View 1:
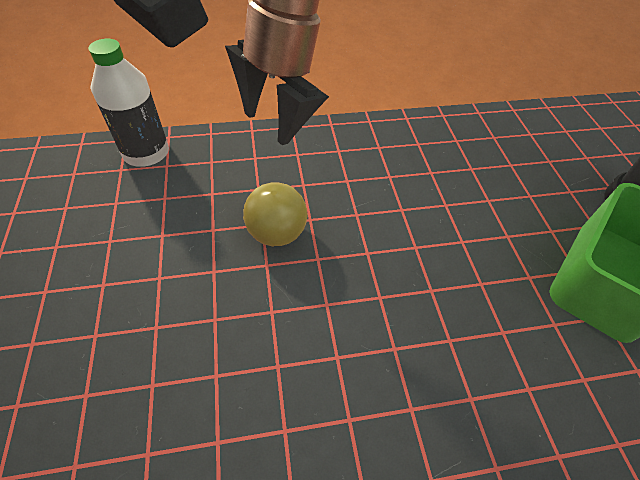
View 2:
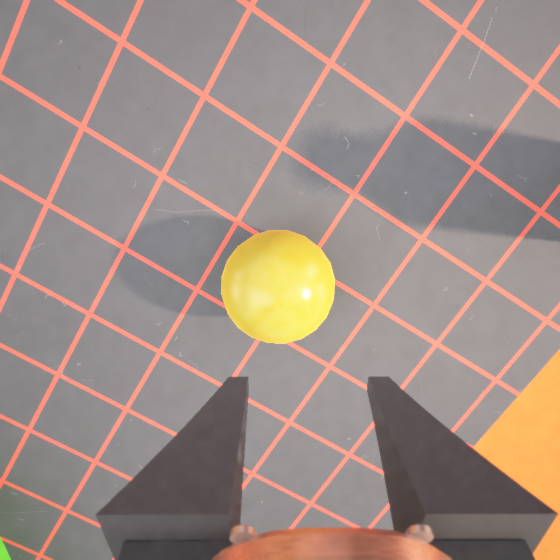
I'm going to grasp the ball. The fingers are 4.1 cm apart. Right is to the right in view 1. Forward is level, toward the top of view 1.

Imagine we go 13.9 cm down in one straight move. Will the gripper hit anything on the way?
Yes.
